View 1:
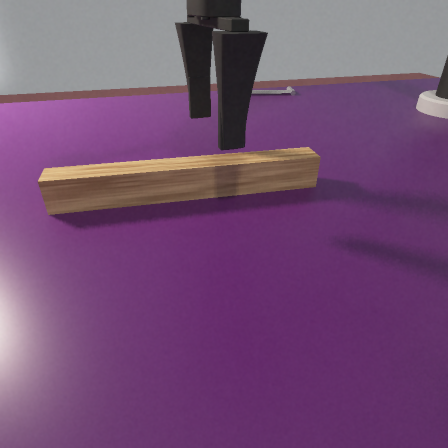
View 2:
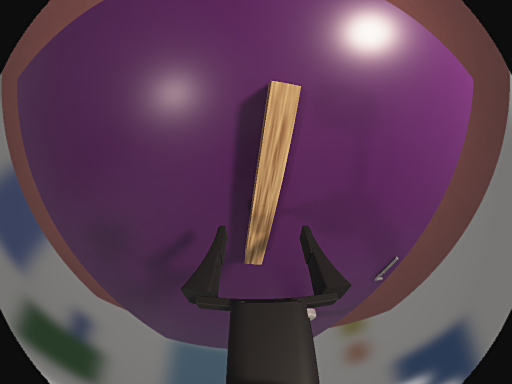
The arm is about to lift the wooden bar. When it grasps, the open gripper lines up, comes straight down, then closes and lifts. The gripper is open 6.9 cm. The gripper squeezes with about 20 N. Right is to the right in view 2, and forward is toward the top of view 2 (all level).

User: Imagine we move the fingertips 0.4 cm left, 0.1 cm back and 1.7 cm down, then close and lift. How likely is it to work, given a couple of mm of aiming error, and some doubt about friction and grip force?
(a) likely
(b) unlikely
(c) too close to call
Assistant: b

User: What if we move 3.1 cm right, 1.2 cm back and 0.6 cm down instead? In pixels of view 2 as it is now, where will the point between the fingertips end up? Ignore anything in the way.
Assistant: [294, 236]
